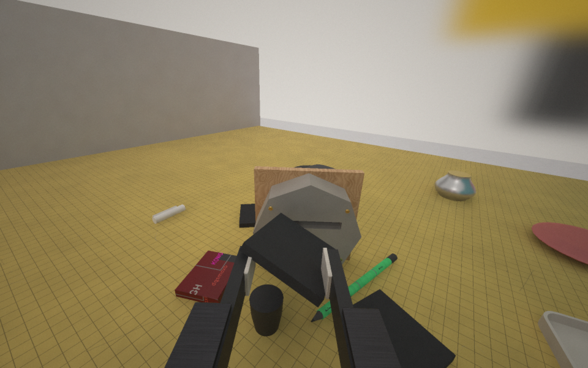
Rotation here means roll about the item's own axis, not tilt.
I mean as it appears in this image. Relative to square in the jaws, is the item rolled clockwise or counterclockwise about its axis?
clockwise
